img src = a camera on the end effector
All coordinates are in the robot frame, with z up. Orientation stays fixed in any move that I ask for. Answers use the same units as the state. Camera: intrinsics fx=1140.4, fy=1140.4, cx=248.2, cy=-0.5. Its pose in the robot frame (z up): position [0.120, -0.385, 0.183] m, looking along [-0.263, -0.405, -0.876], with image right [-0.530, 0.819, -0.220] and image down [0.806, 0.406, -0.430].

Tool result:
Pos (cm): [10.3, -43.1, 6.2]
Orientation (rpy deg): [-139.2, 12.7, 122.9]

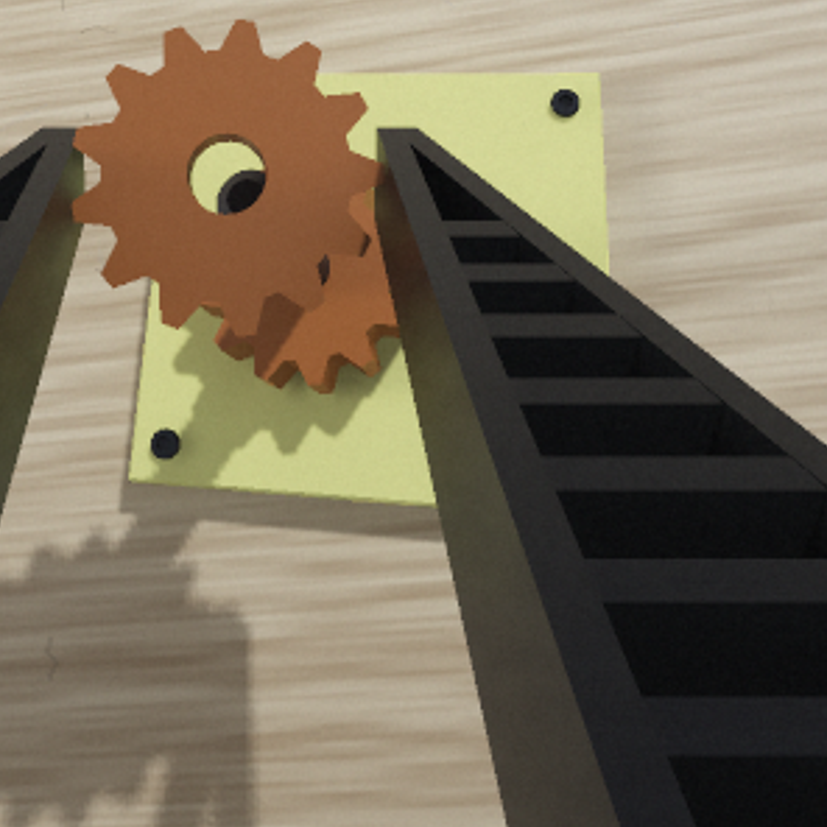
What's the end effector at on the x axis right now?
10.3 cm
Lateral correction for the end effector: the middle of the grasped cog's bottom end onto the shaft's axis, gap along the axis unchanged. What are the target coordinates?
[10.3, -43.0, 6.2]
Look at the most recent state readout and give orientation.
[-139.2, 12.7, 122.9]
